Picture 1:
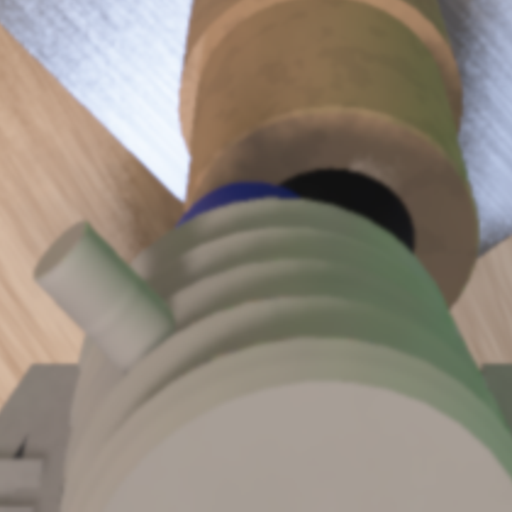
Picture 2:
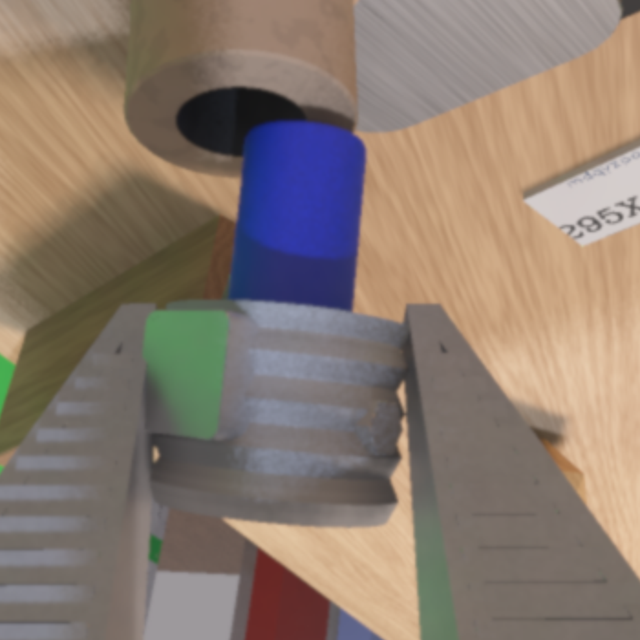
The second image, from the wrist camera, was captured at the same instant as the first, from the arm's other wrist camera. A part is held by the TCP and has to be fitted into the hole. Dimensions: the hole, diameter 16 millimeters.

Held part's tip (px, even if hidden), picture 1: (247, 256)
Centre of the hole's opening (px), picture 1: (330, 241)
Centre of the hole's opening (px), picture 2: (241, 124)
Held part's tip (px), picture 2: (306, 141)
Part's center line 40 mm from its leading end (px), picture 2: (273, 478)
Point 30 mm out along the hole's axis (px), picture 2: (237, 362)
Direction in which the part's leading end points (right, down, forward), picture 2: [0.10, -0.99, 0.14]
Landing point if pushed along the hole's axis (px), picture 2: (306, 124)
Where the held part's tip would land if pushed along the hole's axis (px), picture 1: (247, 240)

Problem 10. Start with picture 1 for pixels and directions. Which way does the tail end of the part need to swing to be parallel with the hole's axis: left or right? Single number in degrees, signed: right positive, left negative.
-6.1

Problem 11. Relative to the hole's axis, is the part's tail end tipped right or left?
Right

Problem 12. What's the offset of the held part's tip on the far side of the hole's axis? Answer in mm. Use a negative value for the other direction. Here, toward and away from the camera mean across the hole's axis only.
-0.4

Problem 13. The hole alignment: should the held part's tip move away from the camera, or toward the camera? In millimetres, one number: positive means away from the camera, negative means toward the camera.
0.4

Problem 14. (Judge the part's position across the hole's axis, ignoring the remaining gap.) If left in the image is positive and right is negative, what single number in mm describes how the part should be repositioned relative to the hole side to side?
-7.8 mm

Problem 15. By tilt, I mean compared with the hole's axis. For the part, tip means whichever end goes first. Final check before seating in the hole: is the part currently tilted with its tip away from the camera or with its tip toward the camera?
It is tilted with its tip 12.9° away from the camera.

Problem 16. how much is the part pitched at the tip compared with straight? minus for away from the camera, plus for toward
-12.9°

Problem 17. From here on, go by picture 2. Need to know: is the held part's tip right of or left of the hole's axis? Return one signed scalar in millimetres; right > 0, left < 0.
7.8

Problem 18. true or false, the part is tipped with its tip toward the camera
true

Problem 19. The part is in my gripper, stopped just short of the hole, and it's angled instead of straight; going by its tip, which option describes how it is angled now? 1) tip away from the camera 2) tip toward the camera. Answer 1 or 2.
2
